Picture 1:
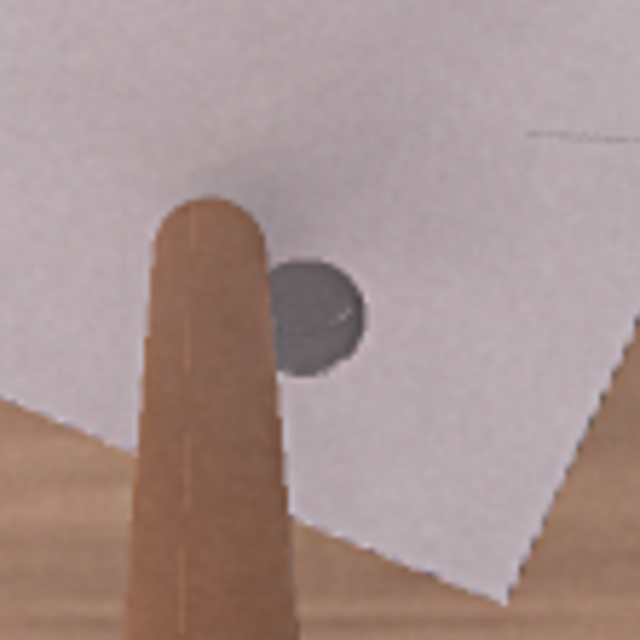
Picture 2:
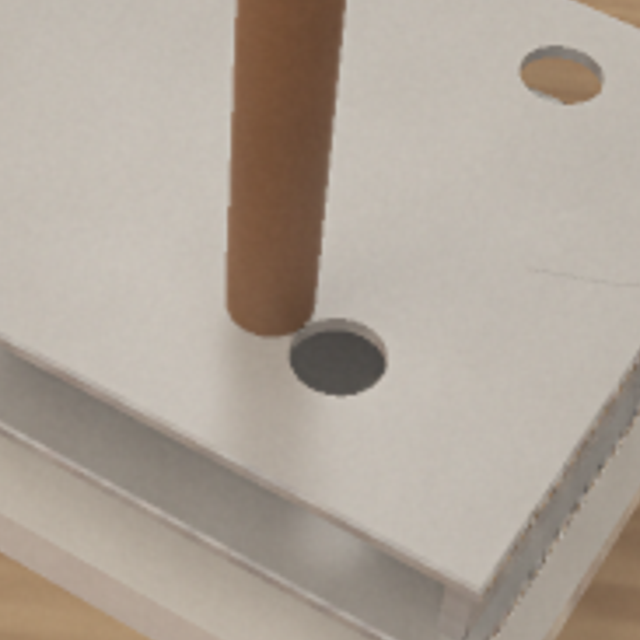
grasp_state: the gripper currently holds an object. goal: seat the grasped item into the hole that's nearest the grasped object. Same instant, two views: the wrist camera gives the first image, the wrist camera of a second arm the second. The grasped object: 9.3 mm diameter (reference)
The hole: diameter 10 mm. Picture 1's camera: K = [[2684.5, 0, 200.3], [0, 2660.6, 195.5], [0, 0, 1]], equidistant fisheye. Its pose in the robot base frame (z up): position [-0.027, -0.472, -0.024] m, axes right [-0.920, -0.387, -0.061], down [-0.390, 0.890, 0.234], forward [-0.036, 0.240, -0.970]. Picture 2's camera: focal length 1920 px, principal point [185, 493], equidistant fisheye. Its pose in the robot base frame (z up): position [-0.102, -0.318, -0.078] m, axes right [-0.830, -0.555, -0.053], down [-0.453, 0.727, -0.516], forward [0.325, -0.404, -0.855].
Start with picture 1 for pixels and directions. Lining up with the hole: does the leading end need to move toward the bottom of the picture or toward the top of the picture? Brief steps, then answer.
Leading end at [209, 252], hole at [305, 318]
Gap along the axis ≈ 0.5 mm
Pushed straight in, it lands at [209, 251]
Its miss has a component of 66.7 px toward the top of the picture
Scale that way ≈ 11.9 px/mm
Offset = 66.7 / 11.9 = 5.6 mm
Answer: down
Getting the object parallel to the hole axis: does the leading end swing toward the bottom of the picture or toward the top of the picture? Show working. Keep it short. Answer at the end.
Leading end at [209, 252]
50 mm back along its center line: [210, 448]
If it were straight, that would be at [186, 400]
The difference has a component of 49.2 px toward the bottom of the picture
At about 15.17 px/mm, that's 49.2 / 15.17 = 3.2 mm
Its tail end leans asin(3.2 / 50) = 4° that way, so its leading end points toward the top of the picture
Answer: down
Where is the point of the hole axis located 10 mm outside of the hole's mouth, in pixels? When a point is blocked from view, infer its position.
[306, 345]
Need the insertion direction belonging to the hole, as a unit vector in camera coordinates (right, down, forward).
[0.03, -0.17, 0.99]
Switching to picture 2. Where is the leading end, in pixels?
[270, 300]
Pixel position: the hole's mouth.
[338, 356]
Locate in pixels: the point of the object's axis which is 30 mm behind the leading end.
[284, 101]
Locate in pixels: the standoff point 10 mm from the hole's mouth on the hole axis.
[343, 291]
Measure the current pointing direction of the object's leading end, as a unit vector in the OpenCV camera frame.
[-0.01, 0.51, 0.86]
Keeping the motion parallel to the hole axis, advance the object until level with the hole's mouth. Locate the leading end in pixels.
[270, 303]
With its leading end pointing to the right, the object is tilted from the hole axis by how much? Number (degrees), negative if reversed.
-1
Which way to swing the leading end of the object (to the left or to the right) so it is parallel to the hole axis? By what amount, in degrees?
right, 1 deg
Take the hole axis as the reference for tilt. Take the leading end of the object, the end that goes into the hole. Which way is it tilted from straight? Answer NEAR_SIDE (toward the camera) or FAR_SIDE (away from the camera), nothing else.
FAR_SIDE
